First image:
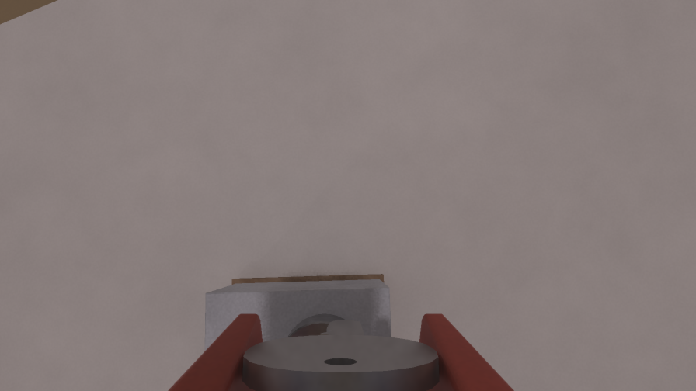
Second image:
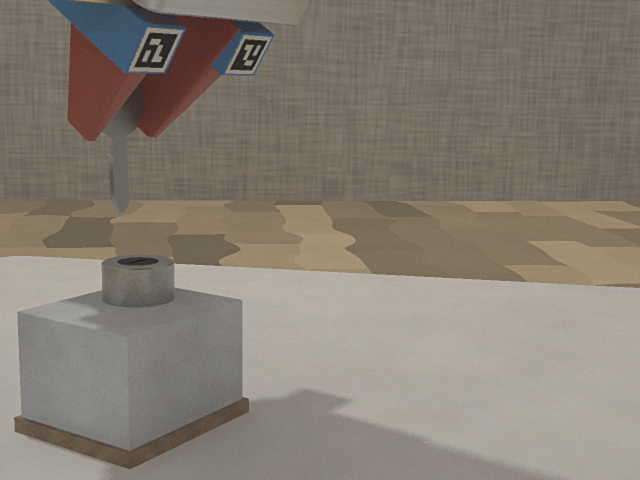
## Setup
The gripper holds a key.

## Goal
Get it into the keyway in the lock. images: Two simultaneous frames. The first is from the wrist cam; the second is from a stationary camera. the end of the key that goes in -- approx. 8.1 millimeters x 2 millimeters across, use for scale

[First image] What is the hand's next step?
Tilt the key's rear end 3° down in the image, pivoting on its tip. Move the key 5.5 mm left and 14.2 mm down in the image. Then push it straight in.
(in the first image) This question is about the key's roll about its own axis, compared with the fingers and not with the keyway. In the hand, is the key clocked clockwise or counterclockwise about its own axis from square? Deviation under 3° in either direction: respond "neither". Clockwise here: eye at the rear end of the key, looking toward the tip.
neither
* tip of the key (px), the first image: (342, 324)
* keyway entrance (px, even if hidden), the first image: (321, 369)
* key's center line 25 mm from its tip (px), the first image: (341, 342)
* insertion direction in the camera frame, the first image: [0.01, 0.14, 0.99]
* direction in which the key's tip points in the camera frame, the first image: [0.01, 0.19, 0.98]
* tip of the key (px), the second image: (119, 212)
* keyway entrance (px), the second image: (138, 261)
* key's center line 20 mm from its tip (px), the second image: (116, 155)
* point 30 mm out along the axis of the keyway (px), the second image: (136, 174)
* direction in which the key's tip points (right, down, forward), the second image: [0.02, 0.99, 0.15]
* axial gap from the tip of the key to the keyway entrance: 14.9 mm
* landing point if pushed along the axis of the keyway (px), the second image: (120, 253)
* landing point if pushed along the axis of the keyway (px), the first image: (342, 314)
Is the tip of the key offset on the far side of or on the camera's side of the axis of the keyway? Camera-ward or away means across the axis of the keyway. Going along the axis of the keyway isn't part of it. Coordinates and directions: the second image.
far side
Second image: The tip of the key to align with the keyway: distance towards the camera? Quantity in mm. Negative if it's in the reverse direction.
14.0
